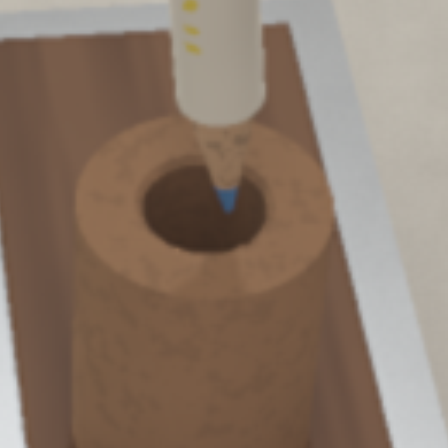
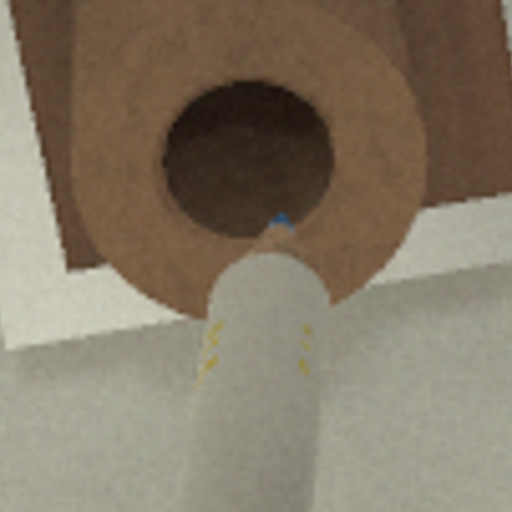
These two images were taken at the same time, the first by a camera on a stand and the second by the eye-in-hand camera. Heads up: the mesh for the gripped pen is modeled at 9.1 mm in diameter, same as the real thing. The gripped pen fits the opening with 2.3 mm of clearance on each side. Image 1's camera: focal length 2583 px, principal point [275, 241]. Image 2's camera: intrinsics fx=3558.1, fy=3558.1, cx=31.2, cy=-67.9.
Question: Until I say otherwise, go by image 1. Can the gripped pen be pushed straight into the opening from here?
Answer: Not yet. Swing the gripped pen's back end 6 deg right, pivoting on its leading end. Shift the gripped pen 2.5 mm left and 3.4 mm farther from the camera. Then slide it straight in.
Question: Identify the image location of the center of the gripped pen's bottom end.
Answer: [228, 208]
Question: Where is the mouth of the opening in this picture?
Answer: [205, 203]
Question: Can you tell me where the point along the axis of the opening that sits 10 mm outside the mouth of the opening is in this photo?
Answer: [209, 137]
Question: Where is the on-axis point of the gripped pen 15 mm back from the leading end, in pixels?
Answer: [221, 107]
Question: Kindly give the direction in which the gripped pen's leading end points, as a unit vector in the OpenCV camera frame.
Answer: [0.03, 0.69, 0.72]
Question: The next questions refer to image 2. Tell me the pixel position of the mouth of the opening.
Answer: [248, 164]
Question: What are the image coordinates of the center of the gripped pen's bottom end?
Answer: [281, 218]
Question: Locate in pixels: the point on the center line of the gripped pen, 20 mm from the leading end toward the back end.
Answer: [267, 328]
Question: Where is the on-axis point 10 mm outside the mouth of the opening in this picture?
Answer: [254, 214]
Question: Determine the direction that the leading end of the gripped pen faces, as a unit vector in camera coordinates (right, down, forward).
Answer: [0.12, -0.33, 0.94]
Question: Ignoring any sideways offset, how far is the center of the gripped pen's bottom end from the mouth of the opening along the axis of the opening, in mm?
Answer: 2.9 mm
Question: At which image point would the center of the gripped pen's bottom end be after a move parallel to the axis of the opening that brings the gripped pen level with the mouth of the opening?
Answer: [279, 203]
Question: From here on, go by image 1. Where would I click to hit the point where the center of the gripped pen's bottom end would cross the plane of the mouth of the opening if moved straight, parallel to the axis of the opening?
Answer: [226, 227]
